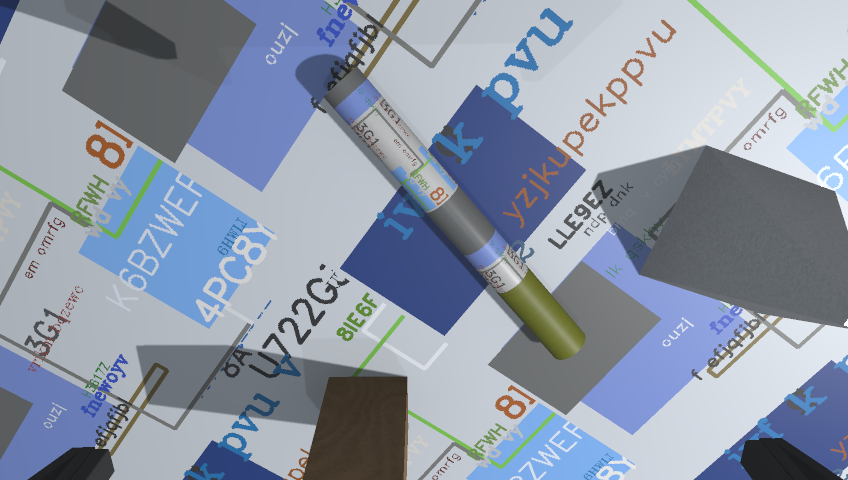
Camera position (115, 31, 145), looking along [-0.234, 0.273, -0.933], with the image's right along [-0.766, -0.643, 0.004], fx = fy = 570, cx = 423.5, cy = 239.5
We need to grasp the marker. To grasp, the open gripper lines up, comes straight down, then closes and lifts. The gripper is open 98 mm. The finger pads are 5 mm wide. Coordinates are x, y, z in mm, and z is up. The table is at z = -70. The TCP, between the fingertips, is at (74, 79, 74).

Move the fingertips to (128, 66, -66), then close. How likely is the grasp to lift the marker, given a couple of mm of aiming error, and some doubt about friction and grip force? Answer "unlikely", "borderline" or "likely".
unlikely

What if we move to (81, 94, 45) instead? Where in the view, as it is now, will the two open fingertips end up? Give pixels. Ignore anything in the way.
(117, 379) and (587, 373)

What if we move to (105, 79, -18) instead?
(175, 178) and (508, 174)
